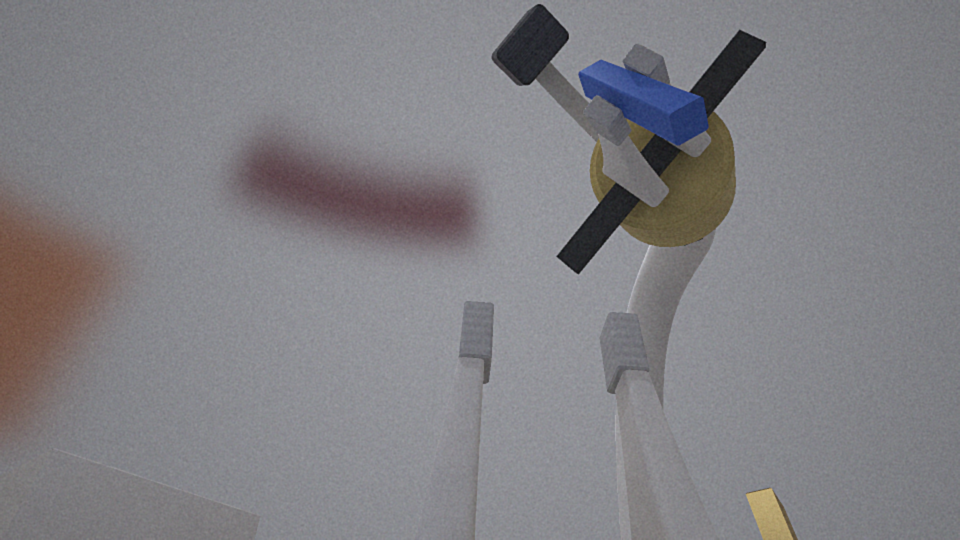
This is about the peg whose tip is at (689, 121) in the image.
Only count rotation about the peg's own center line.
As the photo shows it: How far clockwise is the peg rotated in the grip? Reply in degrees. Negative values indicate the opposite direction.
+24.2
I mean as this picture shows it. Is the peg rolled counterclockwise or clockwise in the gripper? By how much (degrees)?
clockwise, 24.2°
